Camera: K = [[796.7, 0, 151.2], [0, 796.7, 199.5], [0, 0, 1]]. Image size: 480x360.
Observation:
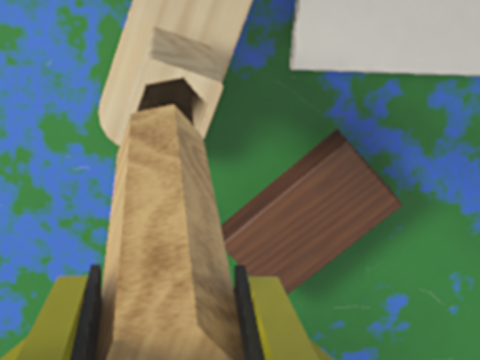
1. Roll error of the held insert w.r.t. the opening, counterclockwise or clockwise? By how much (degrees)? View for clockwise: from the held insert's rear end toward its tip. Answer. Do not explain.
0 degrees

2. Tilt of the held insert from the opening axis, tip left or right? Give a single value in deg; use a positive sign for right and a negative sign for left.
-1

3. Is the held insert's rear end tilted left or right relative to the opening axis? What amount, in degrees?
Right, 1 degree

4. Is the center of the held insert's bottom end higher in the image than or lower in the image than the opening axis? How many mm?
0 mm

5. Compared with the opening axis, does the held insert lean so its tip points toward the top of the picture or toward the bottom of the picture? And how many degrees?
Up, 1 degree

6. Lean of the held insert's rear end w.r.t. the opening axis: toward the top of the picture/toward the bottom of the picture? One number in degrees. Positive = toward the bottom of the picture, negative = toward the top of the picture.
+1
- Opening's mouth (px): (171, 112)
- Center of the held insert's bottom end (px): (160, 144)
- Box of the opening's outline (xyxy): [135, 78, 206, 146]
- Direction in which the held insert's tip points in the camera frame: [0.00, -0.38, 0.93]
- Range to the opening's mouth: 19.2 cm

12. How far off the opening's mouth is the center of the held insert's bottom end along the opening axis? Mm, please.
Can't tell exactly when looking along the axis: about 14 to 35 mm. A side view would settle it.
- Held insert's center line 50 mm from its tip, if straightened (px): (155, 241)
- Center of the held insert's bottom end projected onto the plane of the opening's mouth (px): (161, 111)
